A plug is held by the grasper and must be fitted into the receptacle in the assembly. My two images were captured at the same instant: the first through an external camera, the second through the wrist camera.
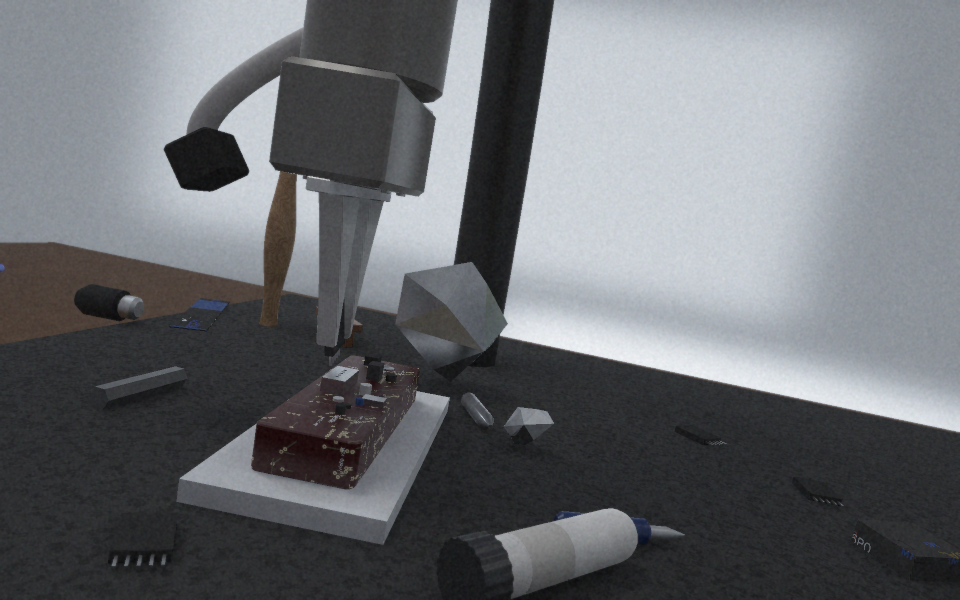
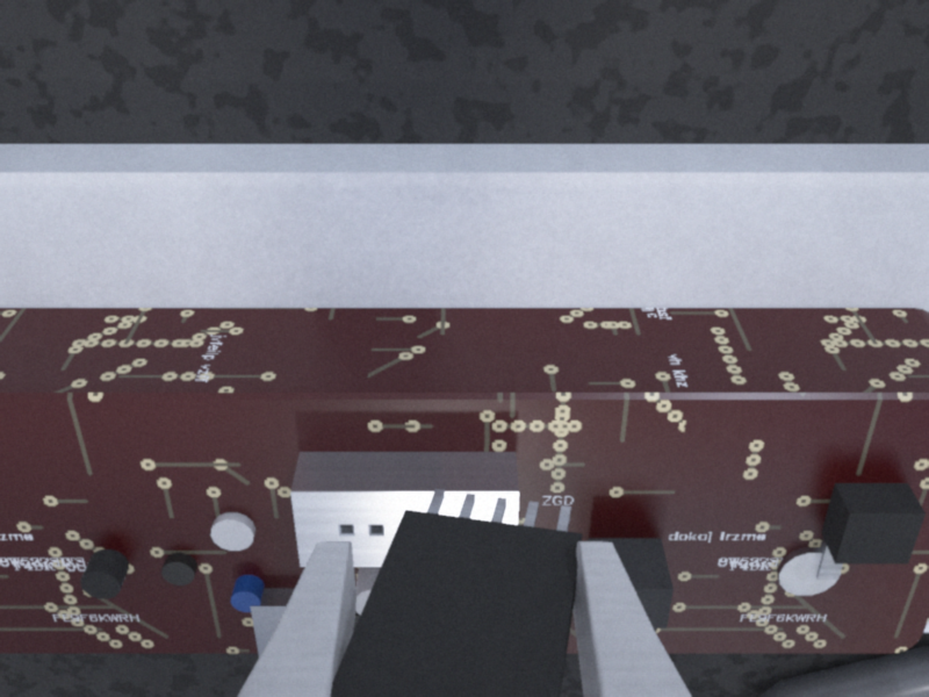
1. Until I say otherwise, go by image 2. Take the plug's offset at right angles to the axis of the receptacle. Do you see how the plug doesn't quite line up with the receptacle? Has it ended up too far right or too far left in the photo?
It's ended up too far right.
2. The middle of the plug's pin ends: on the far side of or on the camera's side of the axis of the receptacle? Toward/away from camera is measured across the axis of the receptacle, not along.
camera's side
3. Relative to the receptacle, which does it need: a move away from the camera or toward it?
away
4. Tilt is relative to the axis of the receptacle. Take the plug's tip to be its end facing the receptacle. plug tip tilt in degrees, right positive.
12
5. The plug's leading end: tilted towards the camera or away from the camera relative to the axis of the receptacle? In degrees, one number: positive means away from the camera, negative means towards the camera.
4
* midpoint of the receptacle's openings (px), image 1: (341, 373)
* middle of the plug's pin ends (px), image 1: (334, 360)
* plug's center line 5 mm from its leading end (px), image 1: (334, 351)
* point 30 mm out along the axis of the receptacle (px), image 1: (349, 316)
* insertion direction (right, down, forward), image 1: [-0.17, 0.98, 0.13]
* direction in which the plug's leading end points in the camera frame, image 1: [-0.07, 0.94, 0.33]
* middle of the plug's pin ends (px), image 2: (502, 501)
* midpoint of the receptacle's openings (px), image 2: (406, 530)
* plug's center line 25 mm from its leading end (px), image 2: (453, 673)
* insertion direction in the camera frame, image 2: [0.00, -0.54, 0.84]
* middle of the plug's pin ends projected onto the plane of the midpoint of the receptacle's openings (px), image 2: (501, 482)
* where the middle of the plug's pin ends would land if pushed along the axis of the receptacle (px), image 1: (333, 366)
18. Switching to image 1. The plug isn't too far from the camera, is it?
Yes, it is.
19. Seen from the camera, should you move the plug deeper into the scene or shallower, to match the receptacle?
Shallower
